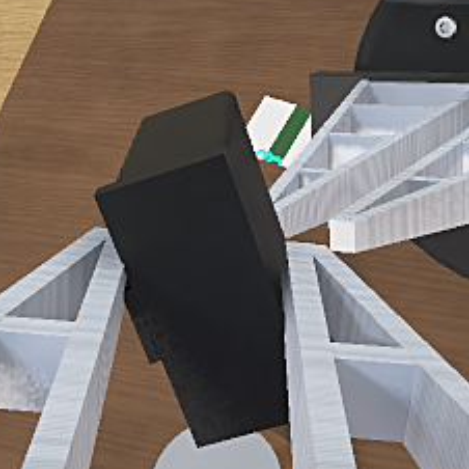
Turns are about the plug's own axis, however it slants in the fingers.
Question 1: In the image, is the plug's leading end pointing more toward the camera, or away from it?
Away
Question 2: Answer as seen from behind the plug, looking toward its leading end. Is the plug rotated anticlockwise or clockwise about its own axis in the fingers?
Anticlockwise
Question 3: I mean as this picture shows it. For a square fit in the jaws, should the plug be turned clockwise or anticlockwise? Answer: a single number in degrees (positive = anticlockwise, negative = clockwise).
-23.5
